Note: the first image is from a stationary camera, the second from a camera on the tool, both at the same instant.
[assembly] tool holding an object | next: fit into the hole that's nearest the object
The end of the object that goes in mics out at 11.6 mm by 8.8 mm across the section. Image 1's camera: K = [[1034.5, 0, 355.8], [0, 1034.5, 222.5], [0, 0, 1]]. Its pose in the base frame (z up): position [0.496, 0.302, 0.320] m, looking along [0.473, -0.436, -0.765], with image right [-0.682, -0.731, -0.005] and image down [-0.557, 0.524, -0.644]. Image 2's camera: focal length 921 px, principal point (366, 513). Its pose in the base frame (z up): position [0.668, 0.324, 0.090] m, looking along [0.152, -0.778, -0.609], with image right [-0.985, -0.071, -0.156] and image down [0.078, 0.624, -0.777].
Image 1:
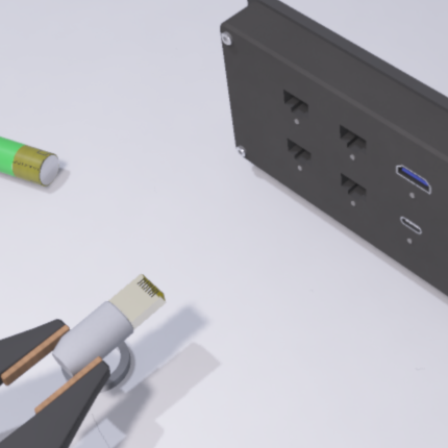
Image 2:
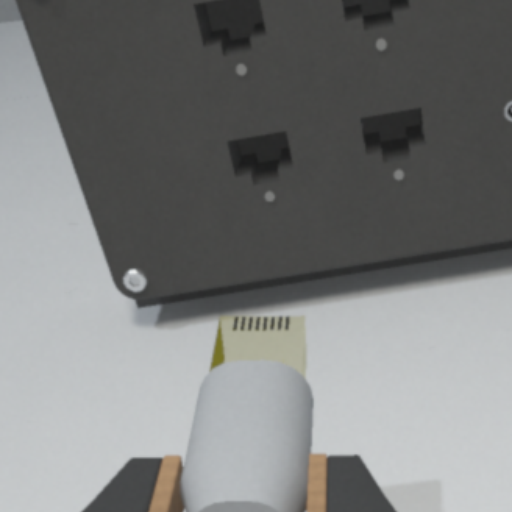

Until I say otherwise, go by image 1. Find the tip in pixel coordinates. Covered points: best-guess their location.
(154, 287)
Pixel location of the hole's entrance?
(299, 152)
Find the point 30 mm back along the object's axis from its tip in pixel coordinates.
(85, 345)
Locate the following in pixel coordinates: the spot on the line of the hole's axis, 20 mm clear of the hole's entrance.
(262, 181)
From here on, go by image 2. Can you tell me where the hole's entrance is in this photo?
(260, 154)
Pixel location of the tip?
(264, 336)
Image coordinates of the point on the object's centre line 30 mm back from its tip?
(247, 472)
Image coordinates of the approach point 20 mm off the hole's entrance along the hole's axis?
(253, 187)
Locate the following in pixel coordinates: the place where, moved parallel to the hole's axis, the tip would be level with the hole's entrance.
(288, 161)
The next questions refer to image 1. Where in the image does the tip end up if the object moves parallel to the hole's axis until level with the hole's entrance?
(309, 162)
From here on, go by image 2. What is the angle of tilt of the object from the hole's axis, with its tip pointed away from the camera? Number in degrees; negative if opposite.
-4
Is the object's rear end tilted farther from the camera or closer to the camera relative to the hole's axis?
farther
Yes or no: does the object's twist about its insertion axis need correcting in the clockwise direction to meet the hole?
No
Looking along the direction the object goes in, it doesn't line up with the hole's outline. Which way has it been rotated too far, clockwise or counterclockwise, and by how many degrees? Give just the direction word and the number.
clockwise 9
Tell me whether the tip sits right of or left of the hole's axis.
right
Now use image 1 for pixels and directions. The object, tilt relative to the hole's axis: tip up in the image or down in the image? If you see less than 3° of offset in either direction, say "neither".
neither
